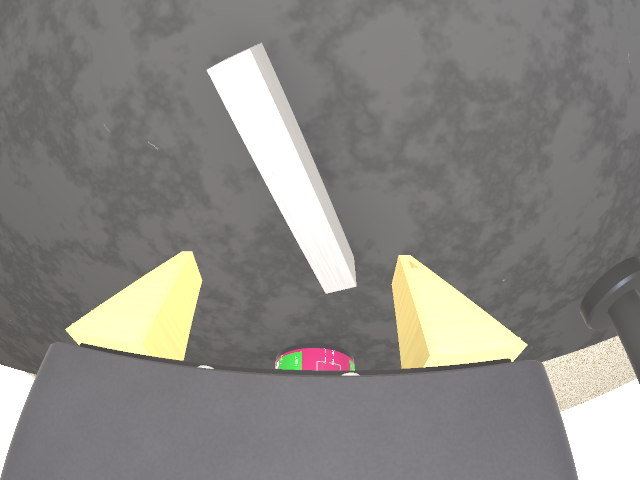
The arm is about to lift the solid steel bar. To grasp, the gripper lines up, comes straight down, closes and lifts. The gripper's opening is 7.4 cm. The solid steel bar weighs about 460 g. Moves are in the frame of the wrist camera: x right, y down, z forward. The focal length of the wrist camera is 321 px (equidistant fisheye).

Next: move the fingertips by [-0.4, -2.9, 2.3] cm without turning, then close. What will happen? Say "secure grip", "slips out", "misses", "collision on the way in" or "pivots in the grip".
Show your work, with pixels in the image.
Open fingertips: [208, 199] and [373, 199]
Their height above the table: 2.7 cm
Way in: clear.
Between the pads: nothing. They close 0.3 cm short of it.
Answer: misses
